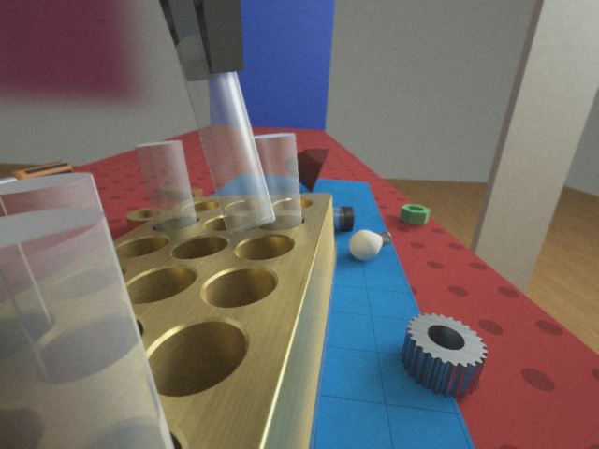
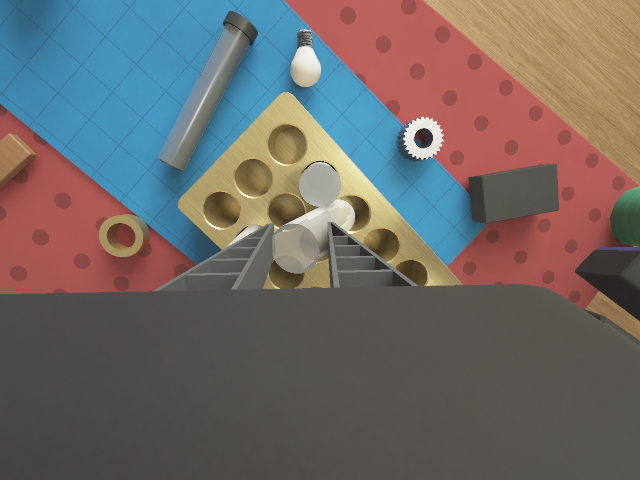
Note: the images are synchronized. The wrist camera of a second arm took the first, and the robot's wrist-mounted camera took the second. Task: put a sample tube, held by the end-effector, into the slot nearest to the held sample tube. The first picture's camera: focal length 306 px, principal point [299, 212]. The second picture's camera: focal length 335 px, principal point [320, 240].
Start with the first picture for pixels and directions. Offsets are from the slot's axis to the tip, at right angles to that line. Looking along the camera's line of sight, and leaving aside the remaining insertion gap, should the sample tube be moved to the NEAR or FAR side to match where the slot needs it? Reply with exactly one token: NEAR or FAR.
NEAR
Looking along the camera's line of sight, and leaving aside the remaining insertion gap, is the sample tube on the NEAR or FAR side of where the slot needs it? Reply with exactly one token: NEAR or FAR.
FAR
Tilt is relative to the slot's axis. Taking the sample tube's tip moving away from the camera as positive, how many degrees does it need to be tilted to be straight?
15°
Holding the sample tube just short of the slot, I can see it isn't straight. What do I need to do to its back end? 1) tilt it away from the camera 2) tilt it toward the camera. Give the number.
2
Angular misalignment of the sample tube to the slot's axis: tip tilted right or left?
Right
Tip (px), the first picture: [252, 227]
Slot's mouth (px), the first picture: [264, 245]
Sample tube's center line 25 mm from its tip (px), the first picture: [238, 175]
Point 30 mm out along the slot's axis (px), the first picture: [256, 182]
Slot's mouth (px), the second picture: [351, 214]
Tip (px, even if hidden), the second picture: [338, 216]
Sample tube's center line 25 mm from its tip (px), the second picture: [329, 223]
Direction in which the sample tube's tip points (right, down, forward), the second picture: [0.29, -0.24, 0.93]
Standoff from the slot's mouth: 6.9 mm
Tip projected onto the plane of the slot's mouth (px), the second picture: [338, 214]
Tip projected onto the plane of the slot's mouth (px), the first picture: [254, 240]
